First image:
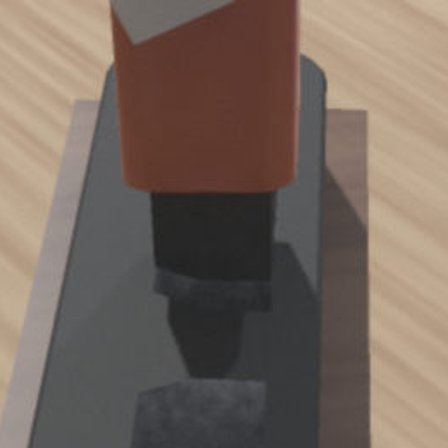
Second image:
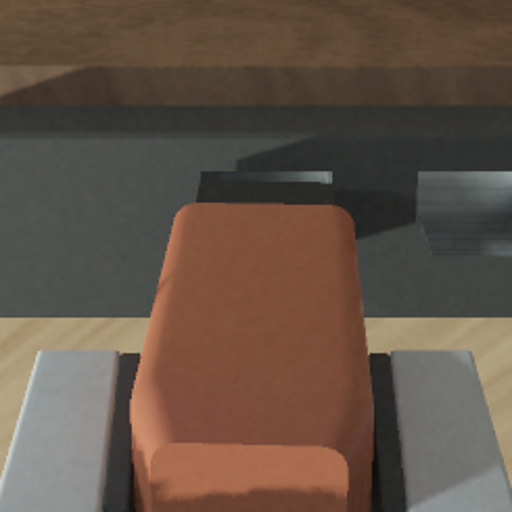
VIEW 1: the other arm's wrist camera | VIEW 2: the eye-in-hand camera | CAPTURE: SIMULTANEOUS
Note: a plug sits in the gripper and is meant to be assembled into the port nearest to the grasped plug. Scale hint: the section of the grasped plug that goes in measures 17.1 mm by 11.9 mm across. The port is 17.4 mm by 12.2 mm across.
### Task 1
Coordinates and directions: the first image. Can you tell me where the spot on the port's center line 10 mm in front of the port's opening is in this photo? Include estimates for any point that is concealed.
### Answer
(217, 175)
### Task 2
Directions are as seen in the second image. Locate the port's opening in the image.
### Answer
(266, 213)
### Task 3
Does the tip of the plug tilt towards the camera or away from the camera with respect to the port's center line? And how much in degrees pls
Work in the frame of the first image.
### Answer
towards, 2°
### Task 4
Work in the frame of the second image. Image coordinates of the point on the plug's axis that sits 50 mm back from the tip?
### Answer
(249, 503)
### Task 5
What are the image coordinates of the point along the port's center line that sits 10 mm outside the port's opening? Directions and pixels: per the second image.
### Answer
(267, 247)
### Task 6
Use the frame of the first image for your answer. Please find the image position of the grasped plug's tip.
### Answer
(216, 237)
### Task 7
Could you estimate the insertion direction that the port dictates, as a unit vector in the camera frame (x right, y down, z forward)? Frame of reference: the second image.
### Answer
[0.00, -0.23, 0.97]
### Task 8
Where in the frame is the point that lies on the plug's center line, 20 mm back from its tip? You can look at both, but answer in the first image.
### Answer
(211, 48)
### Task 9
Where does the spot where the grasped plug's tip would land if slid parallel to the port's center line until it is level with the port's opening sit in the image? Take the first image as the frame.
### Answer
(216, 260)
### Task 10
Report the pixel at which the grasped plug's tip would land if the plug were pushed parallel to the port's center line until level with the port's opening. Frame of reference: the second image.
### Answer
(266, 213)
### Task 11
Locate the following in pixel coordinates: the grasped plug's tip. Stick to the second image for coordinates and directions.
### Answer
(266, 222)
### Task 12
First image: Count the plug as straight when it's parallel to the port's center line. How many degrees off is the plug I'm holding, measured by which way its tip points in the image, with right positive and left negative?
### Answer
3°
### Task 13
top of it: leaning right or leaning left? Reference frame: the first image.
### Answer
left
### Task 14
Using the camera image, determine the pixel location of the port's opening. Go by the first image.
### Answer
(215, 260)
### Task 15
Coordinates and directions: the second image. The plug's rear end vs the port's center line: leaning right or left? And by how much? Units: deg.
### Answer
left, 2°
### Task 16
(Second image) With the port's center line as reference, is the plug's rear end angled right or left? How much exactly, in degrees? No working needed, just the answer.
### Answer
left, 2°
